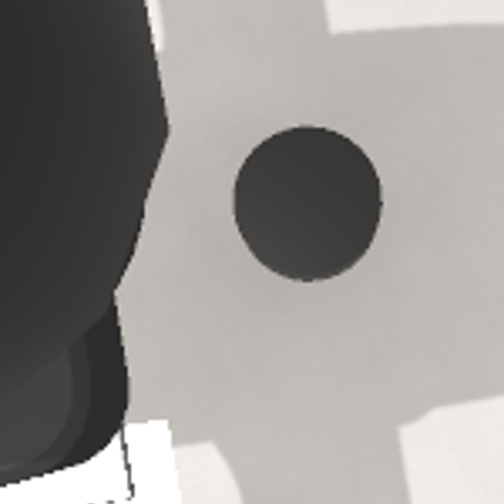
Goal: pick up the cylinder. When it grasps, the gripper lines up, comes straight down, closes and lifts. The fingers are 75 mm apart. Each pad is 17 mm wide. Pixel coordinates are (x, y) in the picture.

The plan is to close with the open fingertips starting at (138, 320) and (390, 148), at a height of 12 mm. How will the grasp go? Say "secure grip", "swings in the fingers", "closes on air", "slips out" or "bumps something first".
secure grip
